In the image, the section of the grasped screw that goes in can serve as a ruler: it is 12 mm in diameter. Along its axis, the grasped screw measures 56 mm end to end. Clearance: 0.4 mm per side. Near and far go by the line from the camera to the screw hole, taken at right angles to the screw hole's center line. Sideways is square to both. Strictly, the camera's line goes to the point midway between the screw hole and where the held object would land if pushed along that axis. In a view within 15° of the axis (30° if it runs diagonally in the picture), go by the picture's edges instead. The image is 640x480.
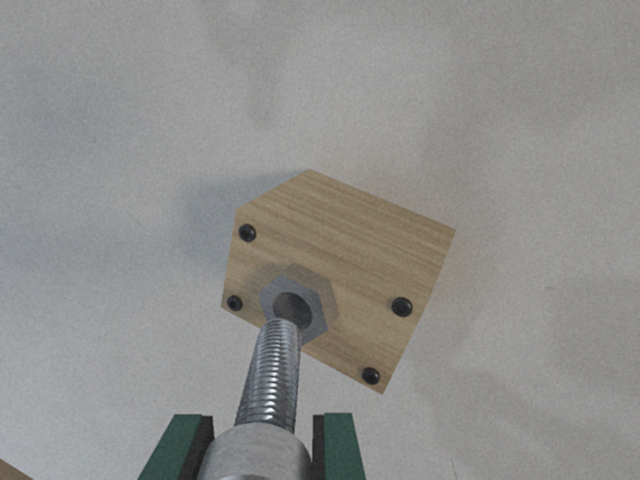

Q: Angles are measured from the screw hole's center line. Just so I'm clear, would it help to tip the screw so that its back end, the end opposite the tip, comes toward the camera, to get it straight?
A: No
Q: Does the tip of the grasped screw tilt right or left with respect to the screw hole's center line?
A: Left
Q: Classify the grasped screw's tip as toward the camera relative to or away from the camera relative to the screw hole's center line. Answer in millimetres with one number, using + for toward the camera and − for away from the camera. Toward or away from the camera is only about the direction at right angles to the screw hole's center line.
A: -3
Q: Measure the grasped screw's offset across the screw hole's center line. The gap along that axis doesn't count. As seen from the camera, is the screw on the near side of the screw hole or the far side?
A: far
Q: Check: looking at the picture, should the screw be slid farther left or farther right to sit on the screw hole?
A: Farther left
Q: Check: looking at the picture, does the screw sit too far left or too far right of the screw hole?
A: Too far right
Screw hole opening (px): (292, 311)
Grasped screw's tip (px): (280, 336)
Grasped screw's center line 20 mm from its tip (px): (272, 381)
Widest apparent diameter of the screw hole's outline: 45 px
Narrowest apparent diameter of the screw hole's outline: 33 px
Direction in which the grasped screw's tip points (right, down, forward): [-0.01, -0.28, 0.96]
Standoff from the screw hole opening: 7 mm
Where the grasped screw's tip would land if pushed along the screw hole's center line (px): (292, 322)
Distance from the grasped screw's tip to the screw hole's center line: 4 mm
